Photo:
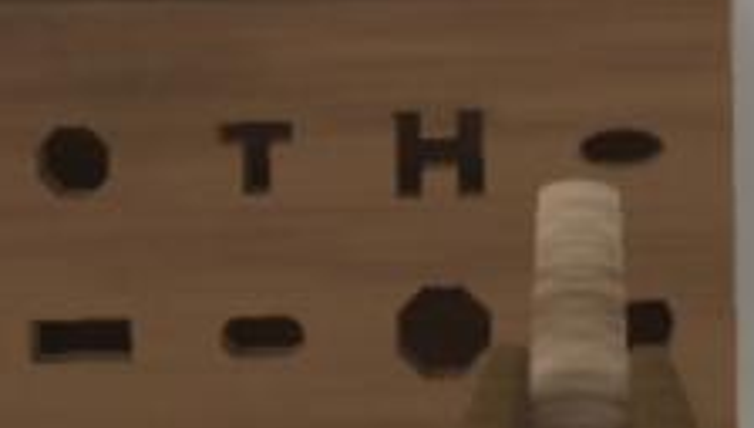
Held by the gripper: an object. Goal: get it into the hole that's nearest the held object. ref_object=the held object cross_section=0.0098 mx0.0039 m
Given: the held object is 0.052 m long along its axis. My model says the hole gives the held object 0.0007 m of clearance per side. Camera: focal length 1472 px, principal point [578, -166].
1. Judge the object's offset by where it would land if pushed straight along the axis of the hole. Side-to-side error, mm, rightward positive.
-5.8 mm

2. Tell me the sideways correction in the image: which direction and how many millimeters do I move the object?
Right, 5.8 mm

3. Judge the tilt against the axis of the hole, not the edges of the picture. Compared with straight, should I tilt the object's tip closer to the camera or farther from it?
Farther from the camera.

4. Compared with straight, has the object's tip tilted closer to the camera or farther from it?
Closer to the camera.
